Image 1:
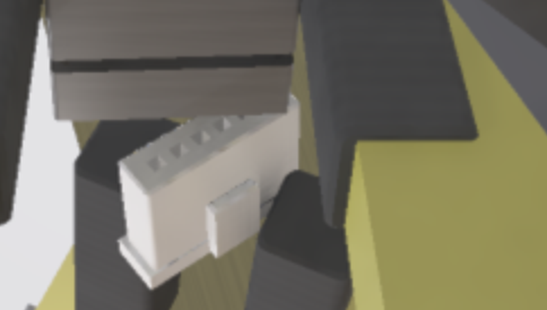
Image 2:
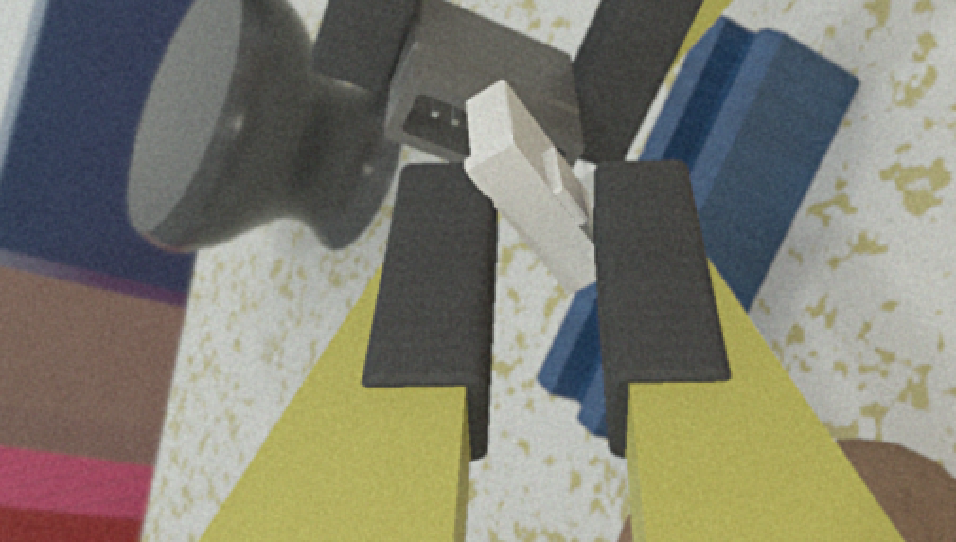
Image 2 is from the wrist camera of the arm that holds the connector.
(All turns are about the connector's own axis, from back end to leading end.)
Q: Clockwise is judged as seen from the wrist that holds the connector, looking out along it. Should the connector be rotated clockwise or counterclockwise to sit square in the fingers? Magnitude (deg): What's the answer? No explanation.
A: Clockwise, 31°
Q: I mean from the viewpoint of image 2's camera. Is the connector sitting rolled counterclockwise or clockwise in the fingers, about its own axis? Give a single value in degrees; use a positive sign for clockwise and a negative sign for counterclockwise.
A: -31
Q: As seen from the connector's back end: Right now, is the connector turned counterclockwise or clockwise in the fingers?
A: Counterclockwise
